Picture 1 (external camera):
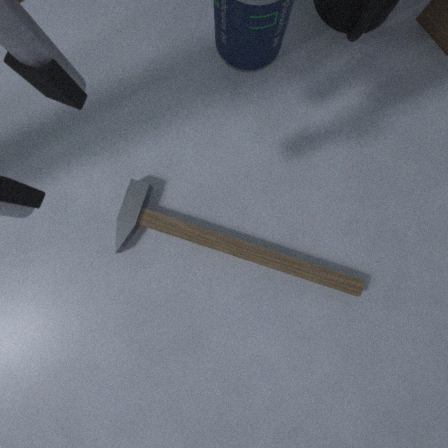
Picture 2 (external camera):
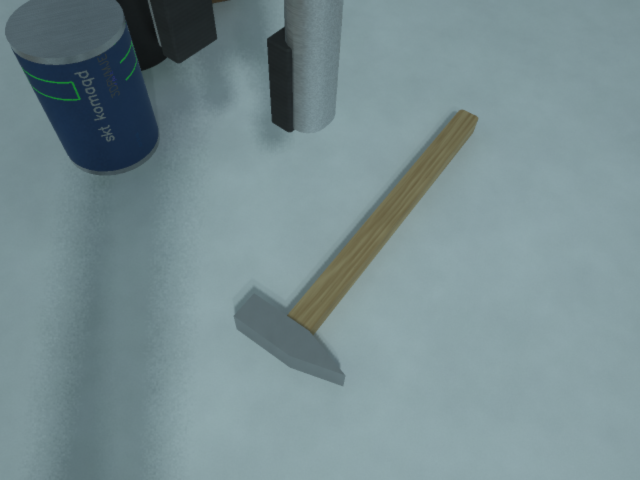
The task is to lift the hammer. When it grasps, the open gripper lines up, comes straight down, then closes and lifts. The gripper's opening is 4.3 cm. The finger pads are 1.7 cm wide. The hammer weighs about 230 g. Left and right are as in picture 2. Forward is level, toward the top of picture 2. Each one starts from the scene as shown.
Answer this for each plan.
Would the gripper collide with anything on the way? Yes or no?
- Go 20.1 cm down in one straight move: Yes
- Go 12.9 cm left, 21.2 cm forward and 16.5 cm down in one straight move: Yes
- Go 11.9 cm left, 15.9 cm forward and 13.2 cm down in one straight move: Yes
